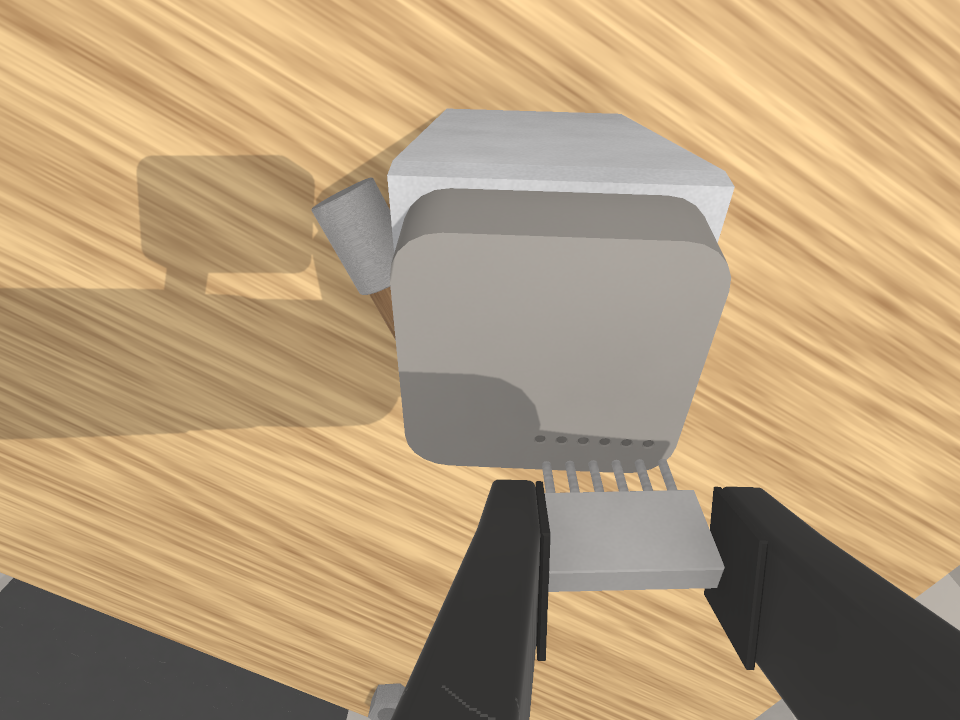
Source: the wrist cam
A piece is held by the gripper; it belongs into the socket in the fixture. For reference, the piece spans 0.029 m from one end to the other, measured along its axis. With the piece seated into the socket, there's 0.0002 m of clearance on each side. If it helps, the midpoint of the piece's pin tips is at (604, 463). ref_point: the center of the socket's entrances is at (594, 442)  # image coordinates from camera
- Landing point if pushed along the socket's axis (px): (599, 430)

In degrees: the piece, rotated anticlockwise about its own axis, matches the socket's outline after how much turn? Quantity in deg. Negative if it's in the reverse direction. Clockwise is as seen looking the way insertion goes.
-1

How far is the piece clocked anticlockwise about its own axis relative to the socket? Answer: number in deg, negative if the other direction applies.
1

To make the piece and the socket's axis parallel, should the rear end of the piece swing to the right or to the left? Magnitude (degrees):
Left, 5 degrees

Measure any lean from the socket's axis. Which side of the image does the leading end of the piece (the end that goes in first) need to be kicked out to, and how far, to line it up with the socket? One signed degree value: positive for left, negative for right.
-5°

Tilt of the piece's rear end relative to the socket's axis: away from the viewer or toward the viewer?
Toward

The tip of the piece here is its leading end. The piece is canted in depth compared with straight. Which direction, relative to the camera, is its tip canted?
Away from the camera
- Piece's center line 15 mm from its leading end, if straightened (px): (612, 521)
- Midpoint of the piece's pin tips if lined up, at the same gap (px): (598, 475)
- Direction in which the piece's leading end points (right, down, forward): [-0.02, -0.59, 0.81]

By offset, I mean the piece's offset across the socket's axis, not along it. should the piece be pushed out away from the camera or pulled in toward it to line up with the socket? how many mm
pushed out away from the camera, 3.9 mm
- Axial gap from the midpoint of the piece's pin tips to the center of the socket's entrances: 9.8 mm
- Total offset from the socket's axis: 4.2 mm
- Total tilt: 6 degrees
